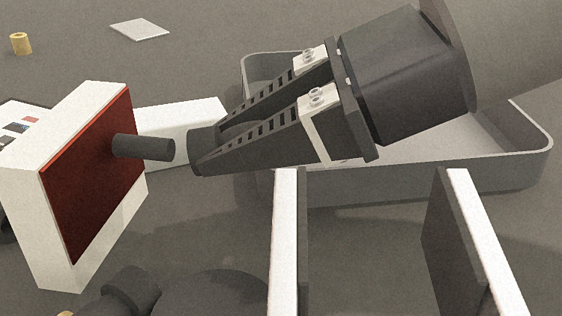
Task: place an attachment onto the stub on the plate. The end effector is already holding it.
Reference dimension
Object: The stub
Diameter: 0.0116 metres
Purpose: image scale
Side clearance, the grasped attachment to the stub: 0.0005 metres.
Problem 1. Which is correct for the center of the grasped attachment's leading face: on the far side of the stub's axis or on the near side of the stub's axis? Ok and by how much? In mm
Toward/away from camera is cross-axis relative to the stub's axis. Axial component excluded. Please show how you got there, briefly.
Leading end at (193, 153), stub at (171, 150)
Gap along the axis ≈ 12.8 mm
Pushed straight on, it lands at (167, 150)
Its miss has a component of 3.7 px to the near side
Scale that way ≈ 0.8 px/mm
Offset = 3.7 / 0.8 = 4.6 mm
Final answer: Near side, 4.6 mm
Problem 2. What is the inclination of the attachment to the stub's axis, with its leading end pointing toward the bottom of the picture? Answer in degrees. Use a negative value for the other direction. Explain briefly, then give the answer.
Leading end at (193, 153)
10 mm back along its center line: (213, 149)
If it were straight, that would be at (213, 155)
The difference has a component of 5.3 px toward the top of the picture
At about 2.12 px/mm, that's 5.3 / 2.12 = 2.5 mm
Its back end leans asin(2.5 / 10) = 14° that way, so its leading end points toward the bottom of the picture
Final answer: 14
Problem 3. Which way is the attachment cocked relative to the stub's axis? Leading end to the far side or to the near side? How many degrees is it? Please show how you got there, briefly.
Leading end at (193, 153)
10 mm back along its center line: (213, 149)
If it were straight, that would be at (213, 155)
The difference has a component of 0.5 px to the far side
At about 0.63 px/mm, that's 0.5 / 0.63 = 0.8 mm
Its back end leans asin(0.8 / 10) = 5° that way, so its leading end points to the near side
Final answer: Near side, 5°
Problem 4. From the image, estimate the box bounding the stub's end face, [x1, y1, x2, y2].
[166, 138, 175, 162]
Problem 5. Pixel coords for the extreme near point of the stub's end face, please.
(166, 149)
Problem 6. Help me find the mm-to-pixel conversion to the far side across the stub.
0.8
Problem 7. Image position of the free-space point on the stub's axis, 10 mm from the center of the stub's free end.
(190, 152)
